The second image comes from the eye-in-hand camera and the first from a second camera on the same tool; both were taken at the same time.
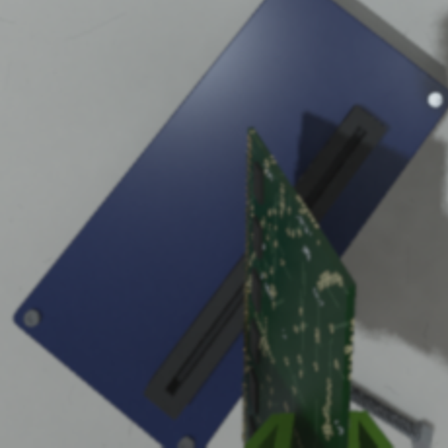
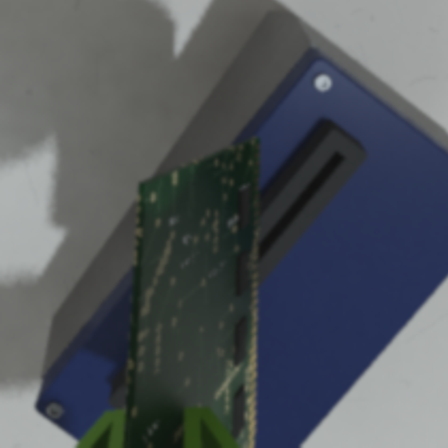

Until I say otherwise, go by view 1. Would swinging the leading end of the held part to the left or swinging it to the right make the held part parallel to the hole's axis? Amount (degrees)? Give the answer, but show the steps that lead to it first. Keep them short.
Leading end at [247, 289]
30 mm back along its center line: [283, 384]
If it were straight, that would be at [224, 355]
The difference has a component of 65.4 px to the right
At about 4.67 px/mm, that's 65.4 / 4.67 = 14.0 mm
Its rear end leans asin(14.0 / 30) = 28° that way, so its leading end points to the left
Answer: 28° right
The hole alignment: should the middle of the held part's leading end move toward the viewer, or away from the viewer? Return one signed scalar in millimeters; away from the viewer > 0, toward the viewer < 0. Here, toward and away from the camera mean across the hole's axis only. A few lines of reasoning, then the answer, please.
View 1: leading end at [247, 289], hole at [269, 256]
View 2: leading end at [253, 334], hole at [235, 281]
Let g be the gap along the axis, d the offset away from view 1's camera, and s the offset to the right in view 1
s ≈ -3.3 mm
In view 1 it looks 8.8 mm out along the axis: 0.37 g + 0.93 d + 0.02 s = 8.8
In view 2 it looks 11.1 mm out along the axis: 0.6 g - 0.75 d - 0.29 s = 11.1
Solving: g = 19.2 mm, d = 1.9 mm
Answer: -1.9
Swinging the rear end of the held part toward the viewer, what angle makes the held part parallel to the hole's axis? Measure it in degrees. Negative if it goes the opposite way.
9
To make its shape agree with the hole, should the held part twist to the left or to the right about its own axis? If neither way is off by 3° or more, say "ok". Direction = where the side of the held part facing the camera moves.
Right
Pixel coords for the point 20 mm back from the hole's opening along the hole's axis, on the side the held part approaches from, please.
[260, 286]
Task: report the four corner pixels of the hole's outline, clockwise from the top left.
[357, 129], [364, 135], [175, 393], [167, 387]
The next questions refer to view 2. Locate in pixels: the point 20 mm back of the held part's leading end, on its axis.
[222, 375]
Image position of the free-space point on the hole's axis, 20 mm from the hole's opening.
[238, 339]
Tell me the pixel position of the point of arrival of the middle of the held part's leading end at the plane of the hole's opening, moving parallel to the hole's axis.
[248, 279]
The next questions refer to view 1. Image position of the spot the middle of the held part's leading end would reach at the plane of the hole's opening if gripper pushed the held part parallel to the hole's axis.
[257, 259]
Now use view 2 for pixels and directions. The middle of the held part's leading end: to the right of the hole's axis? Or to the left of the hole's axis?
Right
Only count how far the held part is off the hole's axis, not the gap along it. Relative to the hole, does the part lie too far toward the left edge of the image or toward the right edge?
It lies too far toward the right edge.
